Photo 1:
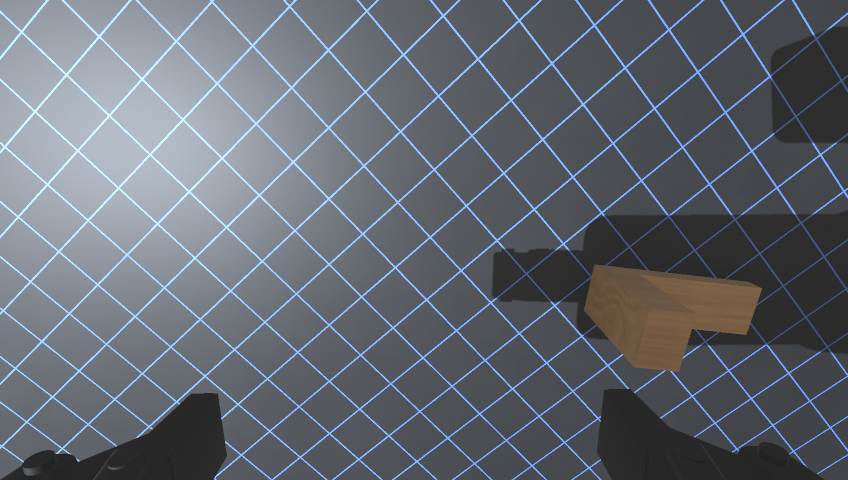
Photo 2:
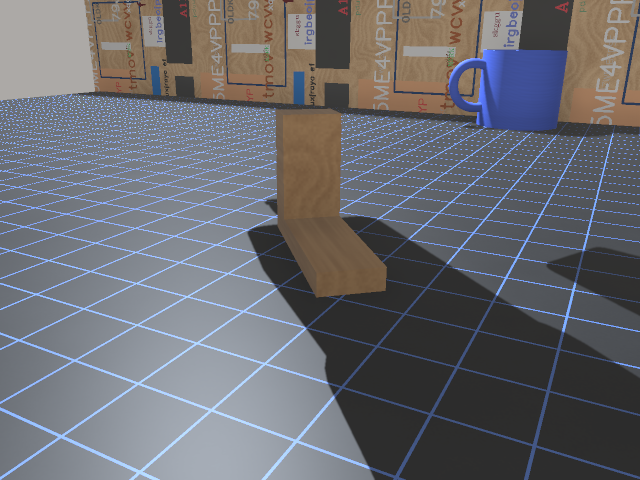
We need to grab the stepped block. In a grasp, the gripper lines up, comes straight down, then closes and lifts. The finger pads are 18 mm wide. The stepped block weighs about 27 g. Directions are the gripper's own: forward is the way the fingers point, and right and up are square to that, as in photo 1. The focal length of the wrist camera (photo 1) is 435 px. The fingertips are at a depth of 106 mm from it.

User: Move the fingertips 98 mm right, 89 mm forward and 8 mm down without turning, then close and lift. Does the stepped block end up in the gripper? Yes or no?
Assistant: Yes

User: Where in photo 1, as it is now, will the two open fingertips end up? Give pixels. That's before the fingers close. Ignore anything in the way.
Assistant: (531, 304) and (736, 302)

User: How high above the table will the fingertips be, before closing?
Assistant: 36 mm
